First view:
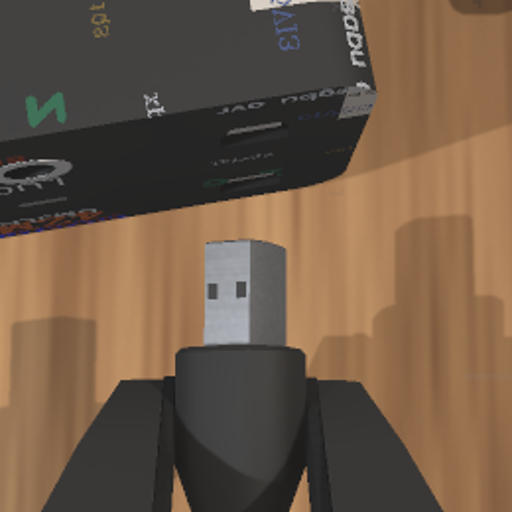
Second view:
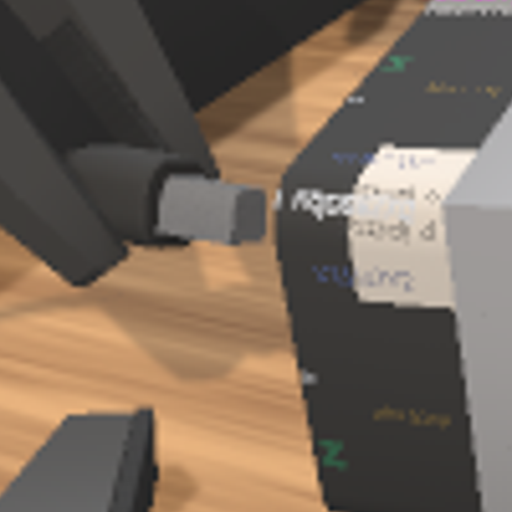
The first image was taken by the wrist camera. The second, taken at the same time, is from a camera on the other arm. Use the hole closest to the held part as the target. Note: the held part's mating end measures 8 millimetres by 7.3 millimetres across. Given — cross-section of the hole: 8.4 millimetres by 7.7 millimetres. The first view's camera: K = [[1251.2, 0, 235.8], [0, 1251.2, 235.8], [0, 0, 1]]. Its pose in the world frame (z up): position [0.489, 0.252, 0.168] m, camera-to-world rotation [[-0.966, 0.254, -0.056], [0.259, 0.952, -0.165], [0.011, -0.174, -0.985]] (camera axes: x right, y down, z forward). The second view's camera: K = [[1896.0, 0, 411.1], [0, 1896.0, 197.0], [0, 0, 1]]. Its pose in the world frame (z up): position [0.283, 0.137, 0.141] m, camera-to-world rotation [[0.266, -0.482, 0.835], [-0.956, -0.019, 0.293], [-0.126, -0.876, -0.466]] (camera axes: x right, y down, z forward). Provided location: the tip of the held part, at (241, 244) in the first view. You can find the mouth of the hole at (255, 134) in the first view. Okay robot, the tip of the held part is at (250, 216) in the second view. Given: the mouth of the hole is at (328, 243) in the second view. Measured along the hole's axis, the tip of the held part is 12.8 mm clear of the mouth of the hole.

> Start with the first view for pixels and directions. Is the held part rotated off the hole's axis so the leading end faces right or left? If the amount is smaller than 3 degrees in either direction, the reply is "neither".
Right

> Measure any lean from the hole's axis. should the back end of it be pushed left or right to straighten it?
right

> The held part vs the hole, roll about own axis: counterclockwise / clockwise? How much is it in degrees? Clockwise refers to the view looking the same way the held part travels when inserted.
Counterclockwise, 27 degrees

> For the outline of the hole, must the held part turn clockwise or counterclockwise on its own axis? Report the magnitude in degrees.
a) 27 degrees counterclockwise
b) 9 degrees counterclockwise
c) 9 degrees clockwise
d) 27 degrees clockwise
d
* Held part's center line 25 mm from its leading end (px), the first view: (240, 466)
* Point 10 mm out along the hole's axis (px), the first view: (270, 216)
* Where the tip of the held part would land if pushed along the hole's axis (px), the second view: (340, 223)
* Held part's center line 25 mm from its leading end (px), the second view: (102, 190)

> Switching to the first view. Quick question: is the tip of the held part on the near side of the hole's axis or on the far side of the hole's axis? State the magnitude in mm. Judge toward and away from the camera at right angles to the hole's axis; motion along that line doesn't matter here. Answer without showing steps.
Near side, 1 mm
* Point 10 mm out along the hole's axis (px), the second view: (257, 237)
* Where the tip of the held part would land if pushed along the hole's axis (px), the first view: (222, 138)
